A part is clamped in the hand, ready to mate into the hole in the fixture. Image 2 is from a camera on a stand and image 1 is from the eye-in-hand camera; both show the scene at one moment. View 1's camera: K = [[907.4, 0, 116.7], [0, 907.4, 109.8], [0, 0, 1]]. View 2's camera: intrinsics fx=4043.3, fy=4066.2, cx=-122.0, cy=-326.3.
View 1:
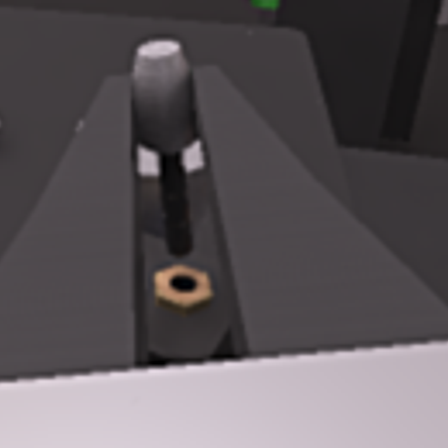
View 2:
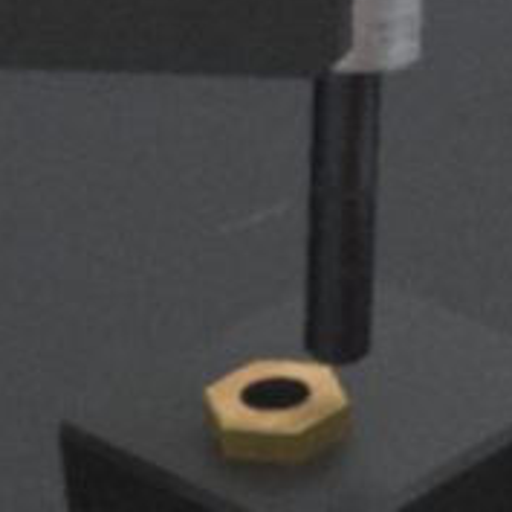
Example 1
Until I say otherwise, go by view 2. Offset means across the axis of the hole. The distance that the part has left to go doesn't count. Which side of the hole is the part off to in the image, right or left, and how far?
Right, 6 mm
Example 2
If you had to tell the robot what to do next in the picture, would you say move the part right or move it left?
I'd say move it left.
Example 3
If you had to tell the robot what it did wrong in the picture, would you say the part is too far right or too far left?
I'd say it's too far right.
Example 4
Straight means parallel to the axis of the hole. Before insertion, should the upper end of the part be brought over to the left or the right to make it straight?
left
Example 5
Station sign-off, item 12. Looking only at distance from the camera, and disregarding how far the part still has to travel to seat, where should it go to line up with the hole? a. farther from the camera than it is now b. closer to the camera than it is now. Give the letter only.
a
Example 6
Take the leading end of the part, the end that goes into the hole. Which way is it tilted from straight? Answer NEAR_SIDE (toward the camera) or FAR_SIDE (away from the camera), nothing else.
NEAR_SIDE
